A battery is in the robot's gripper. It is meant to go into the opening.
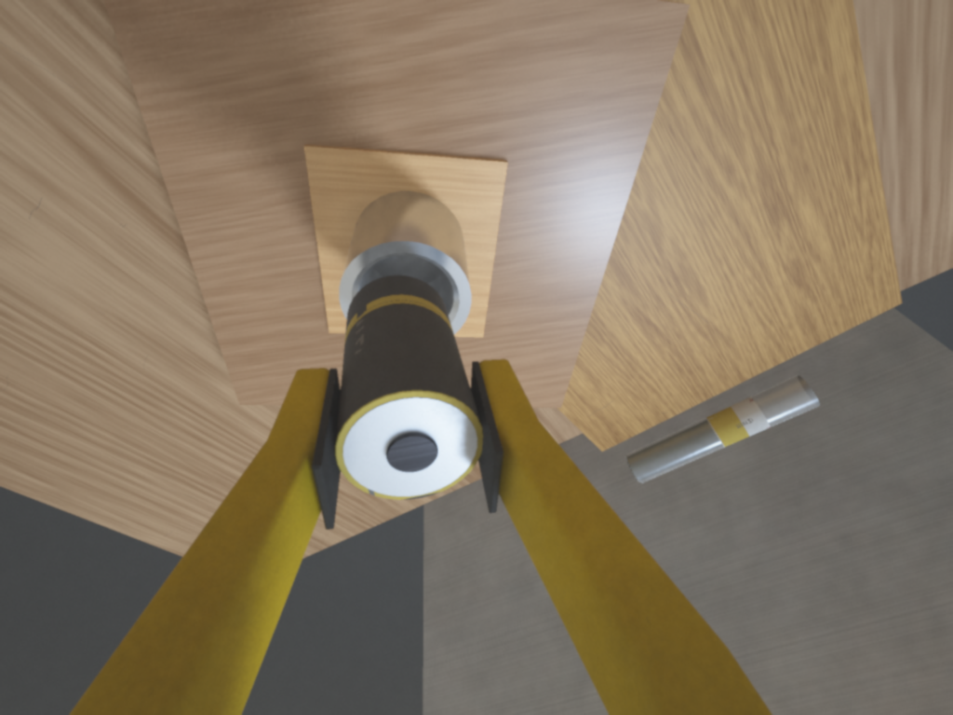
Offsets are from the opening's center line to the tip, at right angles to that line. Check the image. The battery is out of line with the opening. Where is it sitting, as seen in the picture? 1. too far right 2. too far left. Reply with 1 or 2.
2
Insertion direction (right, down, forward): [-0.08, -0.65, 0.75]
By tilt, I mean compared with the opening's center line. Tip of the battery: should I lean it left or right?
Right.
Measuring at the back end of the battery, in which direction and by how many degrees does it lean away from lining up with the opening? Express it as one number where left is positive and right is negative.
-5°
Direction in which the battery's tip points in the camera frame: [-0.19, -0.54, 0.82]
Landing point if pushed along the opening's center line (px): (400, 291)
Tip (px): (398, 321)
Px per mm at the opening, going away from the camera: 2.3
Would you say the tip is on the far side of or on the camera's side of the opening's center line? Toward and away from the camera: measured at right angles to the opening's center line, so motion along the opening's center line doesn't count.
Camera's side
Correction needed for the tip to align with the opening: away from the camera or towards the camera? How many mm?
Away, 3.9 mm
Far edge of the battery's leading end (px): (396, 362)
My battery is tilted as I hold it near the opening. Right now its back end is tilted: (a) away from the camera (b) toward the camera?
b
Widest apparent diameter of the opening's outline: 97 px
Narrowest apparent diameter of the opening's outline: 80 px
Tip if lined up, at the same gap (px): (404, 330)
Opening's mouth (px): (406, 301)
